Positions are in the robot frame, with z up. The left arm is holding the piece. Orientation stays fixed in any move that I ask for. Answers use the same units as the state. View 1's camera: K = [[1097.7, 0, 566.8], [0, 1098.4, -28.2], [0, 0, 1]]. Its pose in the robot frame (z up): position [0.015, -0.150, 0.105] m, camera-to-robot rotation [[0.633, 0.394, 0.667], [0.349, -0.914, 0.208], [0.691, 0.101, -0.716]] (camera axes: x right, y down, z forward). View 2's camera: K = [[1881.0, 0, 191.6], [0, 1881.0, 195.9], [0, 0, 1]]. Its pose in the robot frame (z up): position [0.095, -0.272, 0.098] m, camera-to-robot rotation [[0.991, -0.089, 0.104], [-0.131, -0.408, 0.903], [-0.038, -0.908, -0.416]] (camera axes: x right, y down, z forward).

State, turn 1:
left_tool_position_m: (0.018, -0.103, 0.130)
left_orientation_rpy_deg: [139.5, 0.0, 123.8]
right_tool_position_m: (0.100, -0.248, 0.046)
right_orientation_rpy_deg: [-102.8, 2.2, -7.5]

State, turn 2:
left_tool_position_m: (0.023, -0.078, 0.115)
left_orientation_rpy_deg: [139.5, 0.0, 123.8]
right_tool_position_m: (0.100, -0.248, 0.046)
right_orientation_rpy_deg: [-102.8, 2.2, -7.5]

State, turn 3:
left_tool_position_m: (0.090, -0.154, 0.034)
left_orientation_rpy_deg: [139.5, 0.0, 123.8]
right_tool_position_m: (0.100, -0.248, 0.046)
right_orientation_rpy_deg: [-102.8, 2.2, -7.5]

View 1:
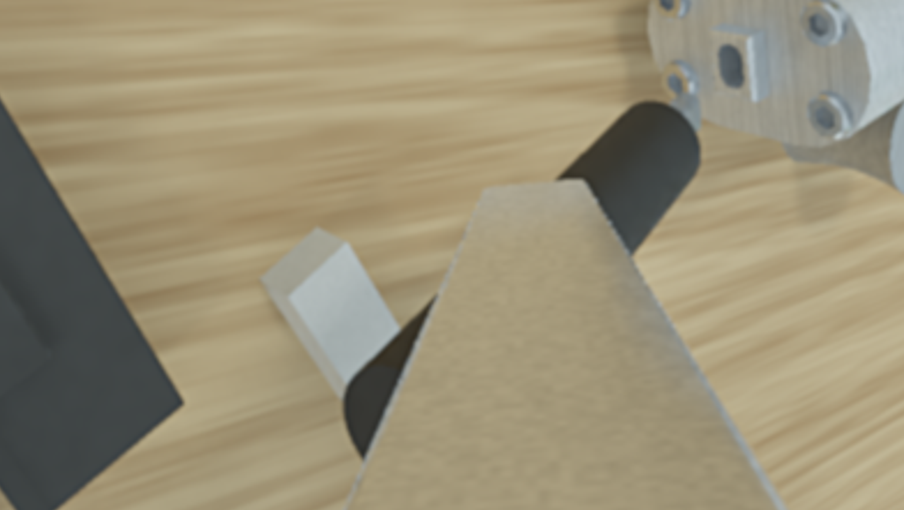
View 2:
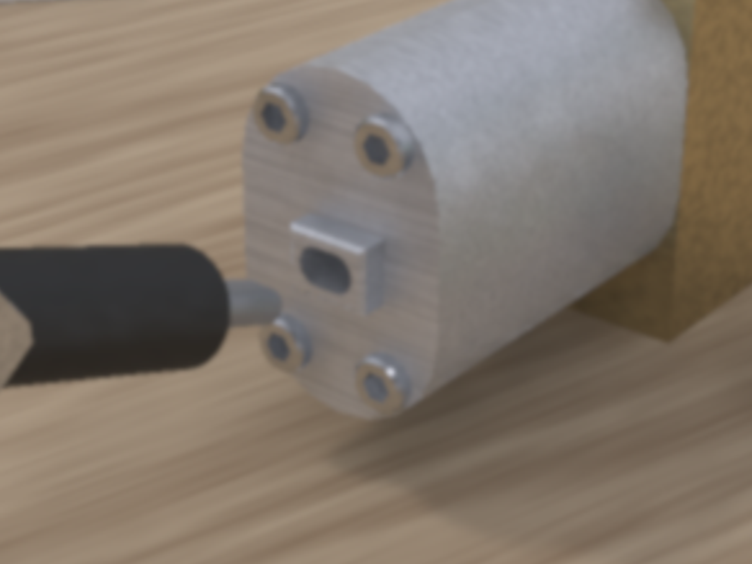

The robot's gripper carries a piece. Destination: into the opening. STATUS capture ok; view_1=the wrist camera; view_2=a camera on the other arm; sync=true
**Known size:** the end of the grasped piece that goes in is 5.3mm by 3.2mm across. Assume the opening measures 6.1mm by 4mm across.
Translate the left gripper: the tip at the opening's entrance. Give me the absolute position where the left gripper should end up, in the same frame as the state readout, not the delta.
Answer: (0.097, -0.146, 0.032)
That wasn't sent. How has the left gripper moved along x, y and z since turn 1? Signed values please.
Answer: (0.072, -0.051, -0.096)
